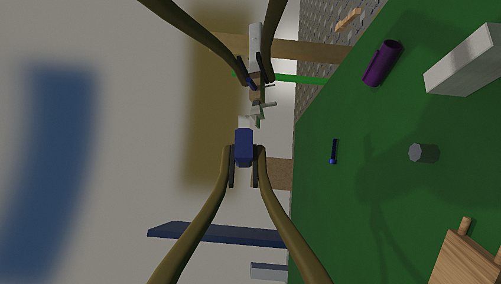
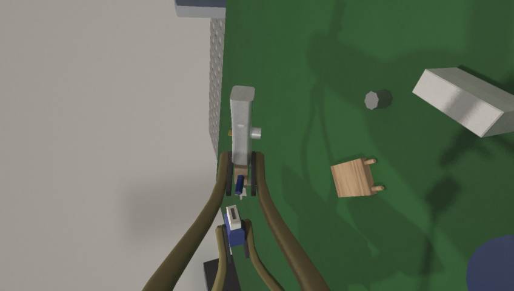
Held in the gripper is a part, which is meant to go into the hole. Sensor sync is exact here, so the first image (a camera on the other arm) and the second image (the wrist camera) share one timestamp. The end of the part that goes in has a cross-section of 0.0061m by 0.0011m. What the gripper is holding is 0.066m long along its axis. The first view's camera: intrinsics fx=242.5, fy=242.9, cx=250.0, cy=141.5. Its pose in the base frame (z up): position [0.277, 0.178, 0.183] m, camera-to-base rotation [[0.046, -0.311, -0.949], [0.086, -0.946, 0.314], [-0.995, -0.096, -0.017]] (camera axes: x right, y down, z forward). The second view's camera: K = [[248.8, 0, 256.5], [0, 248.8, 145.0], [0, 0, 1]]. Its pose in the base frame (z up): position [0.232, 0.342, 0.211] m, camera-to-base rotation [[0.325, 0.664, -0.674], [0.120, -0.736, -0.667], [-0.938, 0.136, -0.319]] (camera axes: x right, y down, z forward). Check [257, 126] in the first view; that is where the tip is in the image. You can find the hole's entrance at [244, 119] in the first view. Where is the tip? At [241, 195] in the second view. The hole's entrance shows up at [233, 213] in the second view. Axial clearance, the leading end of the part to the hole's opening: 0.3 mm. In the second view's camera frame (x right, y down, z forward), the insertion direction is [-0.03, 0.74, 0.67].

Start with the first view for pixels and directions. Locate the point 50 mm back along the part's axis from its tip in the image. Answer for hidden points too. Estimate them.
[257, 50]
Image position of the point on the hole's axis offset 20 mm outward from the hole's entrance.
[244, 85]
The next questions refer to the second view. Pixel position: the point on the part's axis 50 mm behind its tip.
[242, 126]
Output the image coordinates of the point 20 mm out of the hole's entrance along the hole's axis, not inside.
[232, 189]
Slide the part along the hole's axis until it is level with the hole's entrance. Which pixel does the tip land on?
[241, 195]
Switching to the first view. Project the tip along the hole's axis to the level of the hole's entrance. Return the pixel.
[257, 127]
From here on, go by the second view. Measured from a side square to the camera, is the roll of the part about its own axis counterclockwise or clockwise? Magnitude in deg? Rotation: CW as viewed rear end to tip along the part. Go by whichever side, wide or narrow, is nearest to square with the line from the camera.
clockwise, 6.6 degrees
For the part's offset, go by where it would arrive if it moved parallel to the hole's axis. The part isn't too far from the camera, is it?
Yes, it is.
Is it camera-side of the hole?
No.
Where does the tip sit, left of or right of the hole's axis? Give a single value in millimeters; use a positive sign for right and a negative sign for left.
+5
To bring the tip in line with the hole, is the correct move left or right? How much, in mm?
left, 5 mm
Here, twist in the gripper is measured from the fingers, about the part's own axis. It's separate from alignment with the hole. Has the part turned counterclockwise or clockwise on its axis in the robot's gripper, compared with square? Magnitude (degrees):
clockwise, 5.4 degrees
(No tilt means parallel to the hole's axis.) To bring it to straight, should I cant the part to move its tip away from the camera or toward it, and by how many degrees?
Tip toward the camera, 2.4°
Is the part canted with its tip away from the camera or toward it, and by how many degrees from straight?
Tip away from the camera, 2.4°
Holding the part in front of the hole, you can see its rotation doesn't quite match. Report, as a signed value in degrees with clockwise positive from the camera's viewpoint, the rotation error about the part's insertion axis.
+20.9 degrees
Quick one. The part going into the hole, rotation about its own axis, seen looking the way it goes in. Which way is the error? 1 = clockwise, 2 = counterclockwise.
1
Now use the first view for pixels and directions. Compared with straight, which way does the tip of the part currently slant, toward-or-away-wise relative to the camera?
Away from the camera
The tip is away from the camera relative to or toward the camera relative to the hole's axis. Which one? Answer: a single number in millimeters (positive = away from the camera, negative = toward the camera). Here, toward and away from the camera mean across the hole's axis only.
+10
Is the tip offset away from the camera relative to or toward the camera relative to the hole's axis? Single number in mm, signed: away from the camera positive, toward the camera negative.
+10
